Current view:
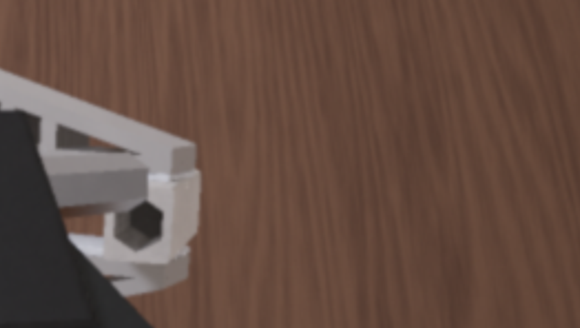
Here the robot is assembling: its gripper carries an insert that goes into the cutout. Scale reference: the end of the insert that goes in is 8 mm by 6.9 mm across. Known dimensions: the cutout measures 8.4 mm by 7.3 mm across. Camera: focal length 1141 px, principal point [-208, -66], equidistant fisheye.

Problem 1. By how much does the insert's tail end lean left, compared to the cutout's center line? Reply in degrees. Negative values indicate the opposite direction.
28
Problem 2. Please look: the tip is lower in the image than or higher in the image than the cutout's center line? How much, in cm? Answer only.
higher, 0.71 cm
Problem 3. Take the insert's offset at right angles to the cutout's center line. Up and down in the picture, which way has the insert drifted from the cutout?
Up
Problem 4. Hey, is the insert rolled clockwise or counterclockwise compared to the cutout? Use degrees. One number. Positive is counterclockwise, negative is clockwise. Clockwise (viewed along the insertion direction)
3
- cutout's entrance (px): [138, 224]
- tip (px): [128, 181]
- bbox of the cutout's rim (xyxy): [113, 197, 163, 251]
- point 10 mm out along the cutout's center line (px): [125, 233]
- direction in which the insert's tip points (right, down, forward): [0.82, 0.10, 0.56]
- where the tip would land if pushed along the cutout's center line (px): [141, 175]
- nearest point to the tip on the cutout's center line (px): [124, 234]
